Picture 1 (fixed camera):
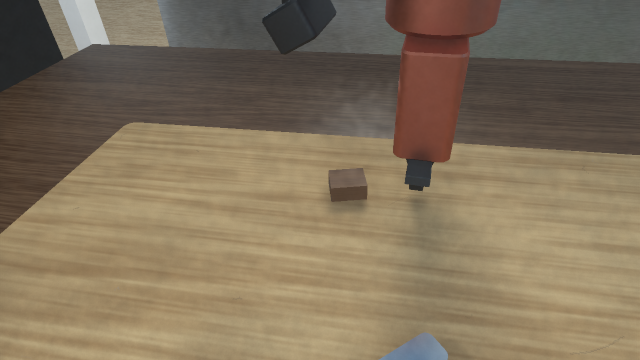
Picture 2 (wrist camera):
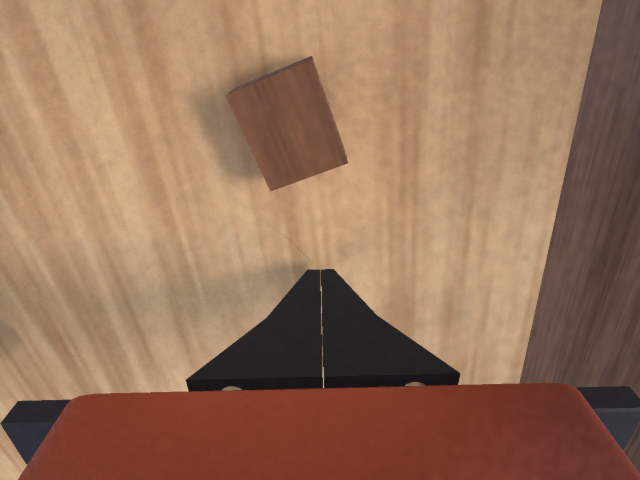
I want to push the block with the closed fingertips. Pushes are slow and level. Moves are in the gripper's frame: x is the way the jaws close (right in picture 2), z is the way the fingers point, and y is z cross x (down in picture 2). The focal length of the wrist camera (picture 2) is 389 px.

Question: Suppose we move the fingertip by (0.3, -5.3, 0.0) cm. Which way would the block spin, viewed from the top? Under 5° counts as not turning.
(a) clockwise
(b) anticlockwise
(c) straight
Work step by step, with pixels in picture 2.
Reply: The push goes from (320, 280) to (326, 108).
In picture 2, it goes mostly up.
The center of mass is at (290, 125).
The push's line passes right of the center of mass.
Pushing up, right of the center of mass, turns it counterclockwise.
Answer: b
